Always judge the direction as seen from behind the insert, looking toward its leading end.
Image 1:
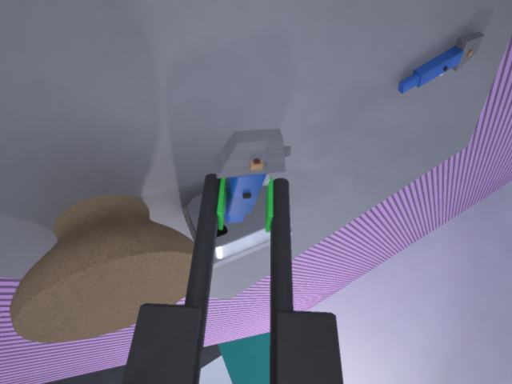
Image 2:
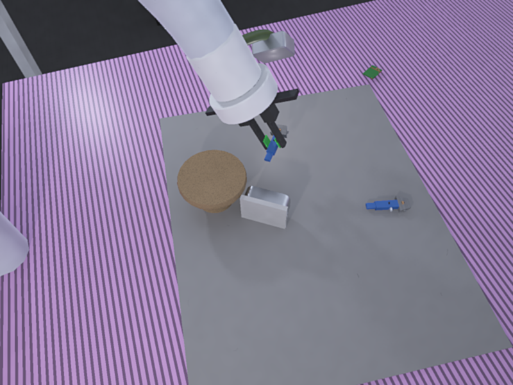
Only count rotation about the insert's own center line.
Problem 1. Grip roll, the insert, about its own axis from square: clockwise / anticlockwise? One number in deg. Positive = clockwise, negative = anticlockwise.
-16
